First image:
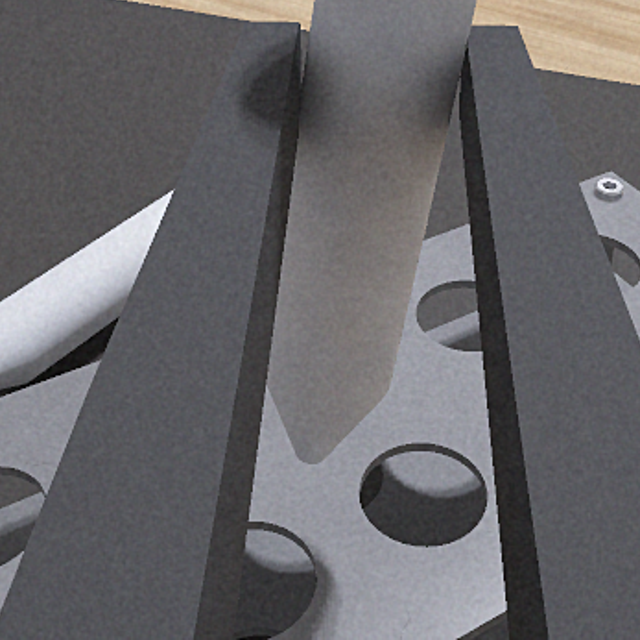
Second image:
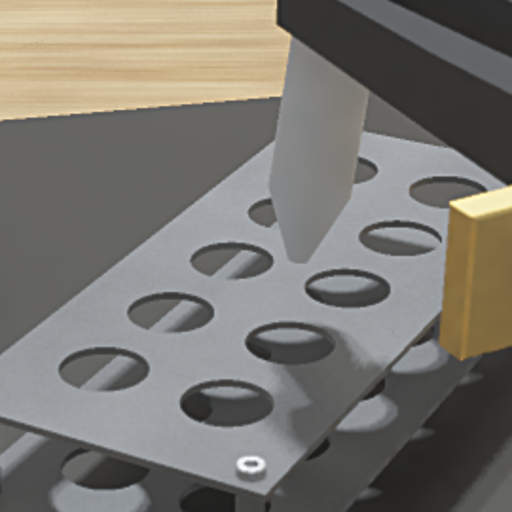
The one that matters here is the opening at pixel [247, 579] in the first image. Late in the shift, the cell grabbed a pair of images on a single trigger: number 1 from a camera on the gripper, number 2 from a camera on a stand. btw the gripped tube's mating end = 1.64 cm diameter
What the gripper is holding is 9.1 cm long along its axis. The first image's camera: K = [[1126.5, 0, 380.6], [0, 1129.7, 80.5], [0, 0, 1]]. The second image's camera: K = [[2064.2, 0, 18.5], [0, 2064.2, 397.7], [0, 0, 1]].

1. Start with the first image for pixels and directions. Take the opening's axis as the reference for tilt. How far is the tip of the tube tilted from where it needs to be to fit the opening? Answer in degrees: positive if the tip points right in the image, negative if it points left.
-8°

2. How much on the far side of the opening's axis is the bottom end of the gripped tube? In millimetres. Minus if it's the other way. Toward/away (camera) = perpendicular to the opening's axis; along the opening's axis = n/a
8.9

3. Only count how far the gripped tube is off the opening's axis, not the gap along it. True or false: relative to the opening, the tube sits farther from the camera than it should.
True
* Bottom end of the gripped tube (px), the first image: x=310, y=451
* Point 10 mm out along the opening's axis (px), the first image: x=243, y=525
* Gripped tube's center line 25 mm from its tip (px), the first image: x=338, y=302
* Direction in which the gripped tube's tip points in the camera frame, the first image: [-0.16, 0.87, 0.47]
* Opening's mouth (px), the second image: x=289, y=342
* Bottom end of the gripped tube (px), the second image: x=298, y=259
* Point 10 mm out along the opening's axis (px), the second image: x=291, y=297
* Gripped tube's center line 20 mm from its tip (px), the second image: x=313, y=165
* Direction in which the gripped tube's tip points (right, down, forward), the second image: [-0.09, 0.89, 0.44]
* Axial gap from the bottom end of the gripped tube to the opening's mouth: 12.0 mm
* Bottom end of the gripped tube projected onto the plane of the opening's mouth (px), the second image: x=296, y=313
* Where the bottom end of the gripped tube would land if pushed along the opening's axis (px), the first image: x=312, y=515

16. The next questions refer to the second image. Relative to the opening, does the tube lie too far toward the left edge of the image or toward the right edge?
It lies too far toward the right edge.

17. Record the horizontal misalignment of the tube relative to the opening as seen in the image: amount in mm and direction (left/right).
1.0 mm right
